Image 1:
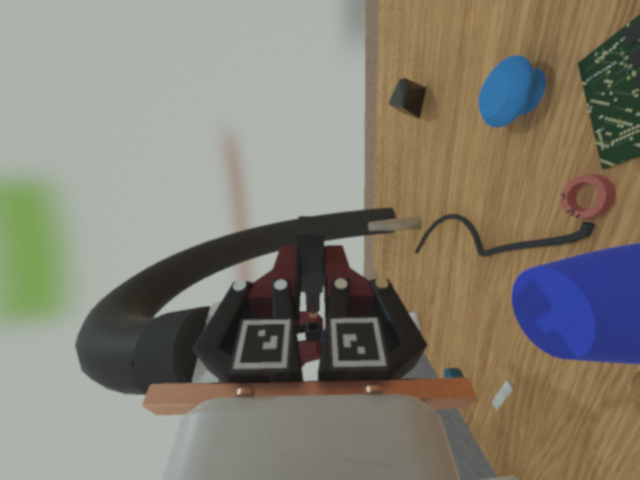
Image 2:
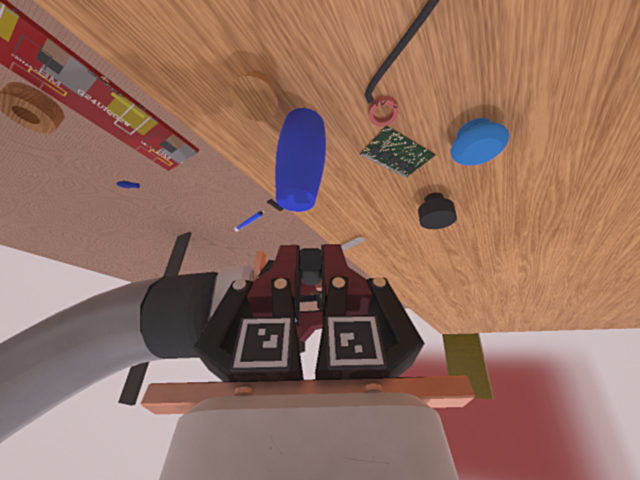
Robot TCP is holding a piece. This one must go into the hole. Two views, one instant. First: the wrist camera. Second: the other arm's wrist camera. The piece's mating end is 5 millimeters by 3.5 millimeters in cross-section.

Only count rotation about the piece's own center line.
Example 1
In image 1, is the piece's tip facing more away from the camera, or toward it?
Away
